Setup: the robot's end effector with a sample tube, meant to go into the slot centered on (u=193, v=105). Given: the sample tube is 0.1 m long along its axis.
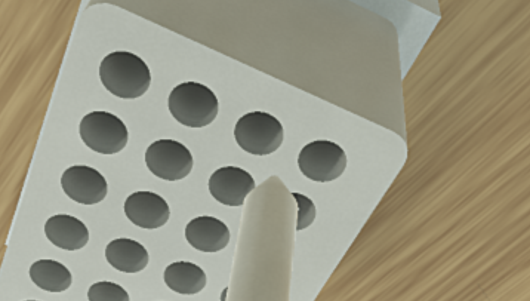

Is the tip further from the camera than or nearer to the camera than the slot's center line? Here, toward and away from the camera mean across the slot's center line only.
Nearer

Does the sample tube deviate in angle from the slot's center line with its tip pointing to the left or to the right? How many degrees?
0 deg

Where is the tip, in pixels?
(274, 180)

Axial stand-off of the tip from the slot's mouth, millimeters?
29 mm

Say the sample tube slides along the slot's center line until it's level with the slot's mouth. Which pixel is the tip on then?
(283, 106)

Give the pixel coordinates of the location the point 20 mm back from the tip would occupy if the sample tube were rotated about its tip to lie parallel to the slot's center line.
(265, 246)

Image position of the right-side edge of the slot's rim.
(218, 110)

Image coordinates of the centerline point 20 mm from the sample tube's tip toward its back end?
(265, 245)

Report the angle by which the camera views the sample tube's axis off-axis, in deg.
33

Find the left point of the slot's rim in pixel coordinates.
(168, 99)

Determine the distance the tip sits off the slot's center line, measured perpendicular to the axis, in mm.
19
